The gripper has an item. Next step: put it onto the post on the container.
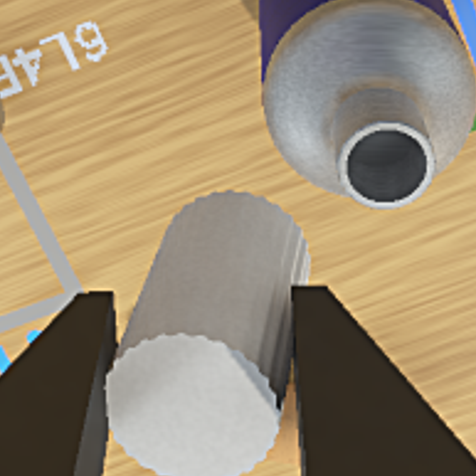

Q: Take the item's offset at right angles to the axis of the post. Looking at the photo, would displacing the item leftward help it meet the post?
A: No
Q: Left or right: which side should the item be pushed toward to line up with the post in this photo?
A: right
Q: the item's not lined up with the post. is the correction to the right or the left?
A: to the right
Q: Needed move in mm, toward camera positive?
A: 3.9 mm
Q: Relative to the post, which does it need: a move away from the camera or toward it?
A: toward
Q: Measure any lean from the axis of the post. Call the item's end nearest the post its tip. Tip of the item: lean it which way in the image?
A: Left
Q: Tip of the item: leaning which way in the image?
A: Right
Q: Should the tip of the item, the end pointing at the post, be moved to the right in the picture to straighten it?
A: No
